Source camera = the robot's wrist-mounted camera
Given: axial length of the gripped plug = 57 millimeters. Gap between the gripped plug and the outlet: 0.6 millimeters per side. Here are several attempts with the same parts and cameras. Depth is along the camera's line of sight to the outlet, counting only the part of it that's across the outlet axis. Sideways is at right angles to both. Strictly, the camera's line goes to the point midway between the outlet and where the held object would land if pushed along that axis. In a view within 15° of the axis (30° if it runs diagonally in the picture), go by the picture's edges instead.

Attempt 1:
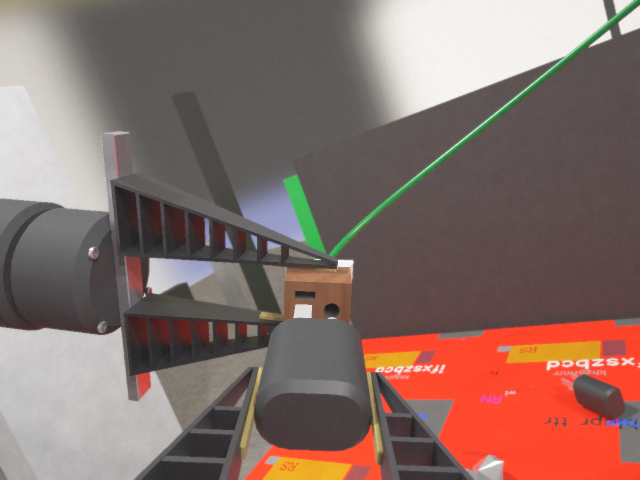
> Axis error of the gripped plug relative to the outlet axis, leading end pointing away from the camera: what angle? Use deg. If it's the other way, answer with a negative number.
0
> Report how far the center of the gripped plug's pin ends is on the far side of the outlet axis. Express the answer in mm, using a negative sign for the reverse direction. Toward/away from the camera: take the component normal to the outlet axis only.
0
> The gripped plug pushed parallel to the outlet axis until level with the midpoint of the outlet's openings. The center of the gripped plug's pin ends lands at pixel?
(317, 311)
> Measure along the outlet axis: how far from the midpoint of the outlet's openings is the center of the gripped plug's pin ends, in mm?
9 mm

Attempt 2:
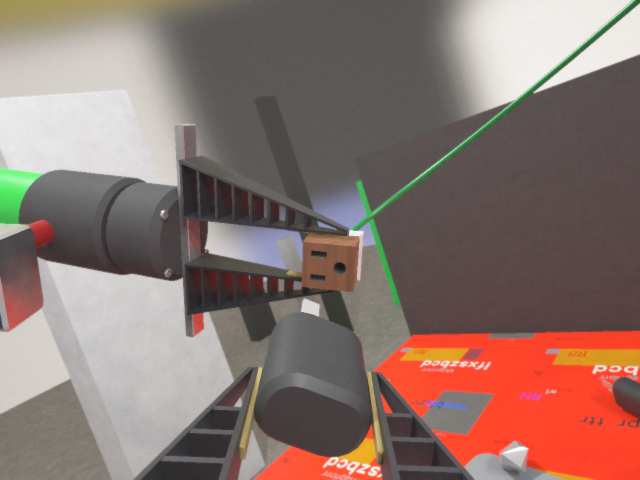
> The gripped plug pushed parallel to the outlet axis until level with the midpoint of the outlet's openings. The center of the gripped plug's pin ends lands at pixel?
(338, 268)
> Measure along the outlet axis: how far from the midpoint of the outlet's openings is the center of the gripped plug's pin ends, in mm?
58 mm

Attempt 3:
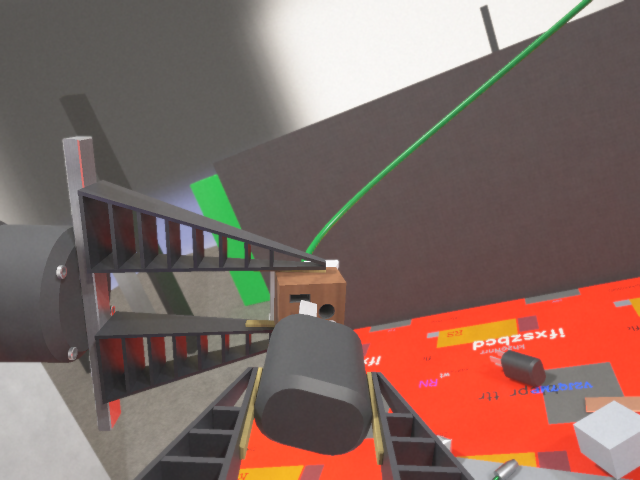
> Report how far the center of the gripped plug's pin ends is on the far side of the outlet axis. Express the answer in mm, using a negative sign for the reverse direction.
0
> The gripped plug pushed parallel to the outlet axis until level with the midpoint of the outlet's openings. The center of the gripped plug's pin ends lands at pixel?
(313, 312)
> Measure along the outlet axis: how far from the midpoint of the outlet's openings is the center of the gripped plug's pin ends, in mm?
8 mm

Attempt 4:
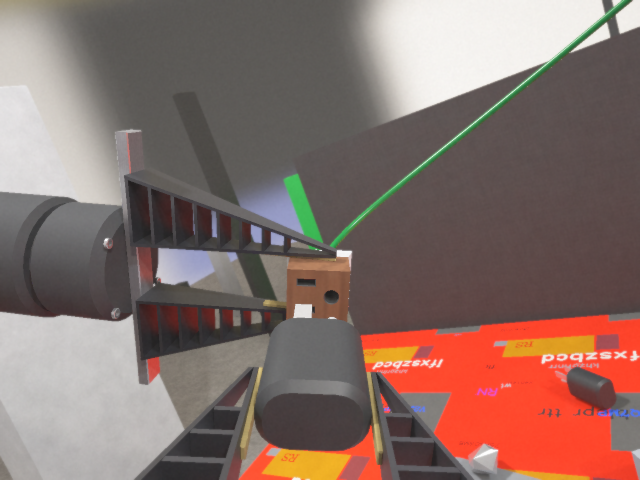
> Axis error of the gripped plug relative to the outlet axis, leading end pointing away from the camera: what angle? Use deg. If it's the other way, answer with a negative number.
0
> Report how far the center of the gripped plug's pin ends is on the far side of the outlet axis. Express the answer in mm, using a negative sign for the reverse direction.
0
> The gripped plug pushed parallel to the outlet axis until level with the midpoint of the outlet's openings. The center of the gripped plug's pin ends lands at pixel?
(317, 296)
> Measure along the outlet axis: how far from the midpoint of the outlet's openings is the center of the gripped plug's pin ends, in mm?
22 mm

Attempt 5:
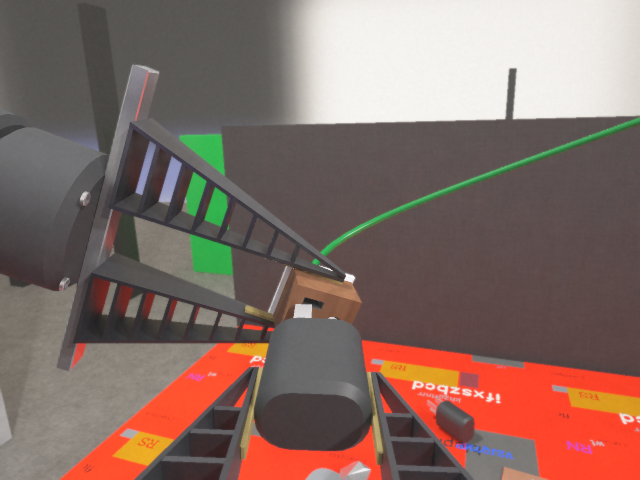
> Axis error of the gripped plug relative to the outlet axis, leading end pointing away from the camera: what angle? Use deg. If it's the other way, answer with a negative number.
6
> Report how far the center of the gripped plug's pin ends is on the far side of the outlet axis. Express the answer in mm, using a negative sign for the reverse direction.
-2
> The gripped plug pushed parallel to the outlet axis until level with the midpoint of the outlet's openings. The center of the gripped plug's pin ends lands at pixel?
(315, 318)
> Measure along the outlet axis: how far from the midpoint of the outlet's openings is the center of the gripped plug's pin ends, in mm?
2 mm

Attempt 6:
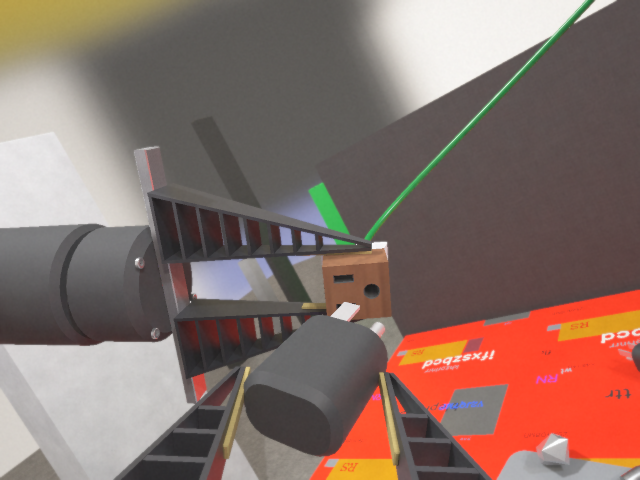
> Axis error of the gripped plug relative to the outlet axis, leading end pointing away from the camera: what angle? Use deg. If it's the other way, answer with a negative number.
0
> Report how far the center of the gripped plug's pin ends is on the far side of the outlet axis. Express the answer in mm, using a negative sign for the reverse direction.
5
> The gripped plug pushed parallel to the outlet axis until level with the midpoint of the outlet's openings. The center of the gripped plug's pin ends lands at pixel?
(362, 302)
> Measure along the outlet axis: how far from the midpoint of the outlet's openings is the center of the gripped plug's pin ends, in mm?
18 mm

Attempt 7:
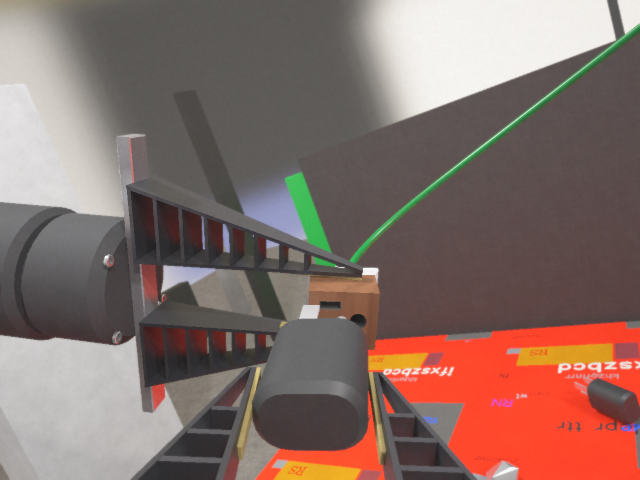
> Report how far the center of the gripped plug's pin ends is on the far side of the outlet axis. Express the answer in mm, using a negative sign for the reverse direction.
-1
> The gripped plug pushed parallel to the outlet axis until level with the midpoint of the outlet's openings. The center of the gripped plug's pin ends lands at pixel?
(326, 320)
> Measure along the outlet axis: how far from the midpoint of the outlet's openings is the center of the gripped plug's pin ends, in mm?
1 mm

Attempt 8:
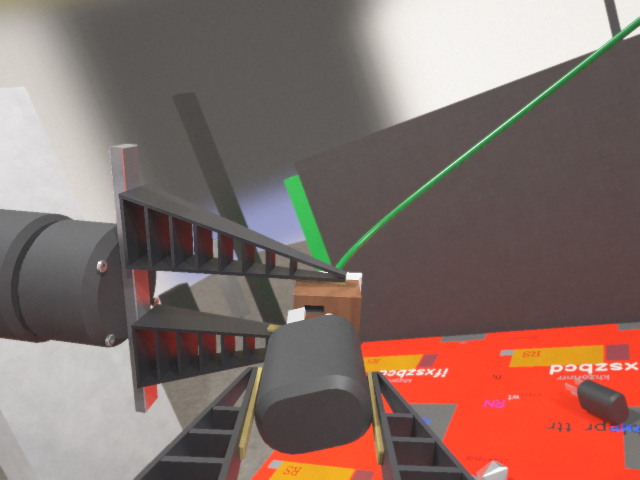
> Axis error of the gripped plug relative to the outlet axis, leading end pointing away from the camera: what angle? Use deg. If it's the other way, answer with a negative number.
0
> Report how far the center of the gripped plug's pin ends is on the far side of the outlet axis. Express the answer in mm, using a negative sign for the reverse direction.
-5
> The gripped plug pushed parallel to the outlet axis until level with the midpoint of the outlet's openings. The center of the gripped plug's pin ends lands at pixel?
(314, 313)
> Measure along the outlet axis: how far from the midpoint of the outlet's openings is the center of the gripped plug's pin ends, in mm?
7 mm
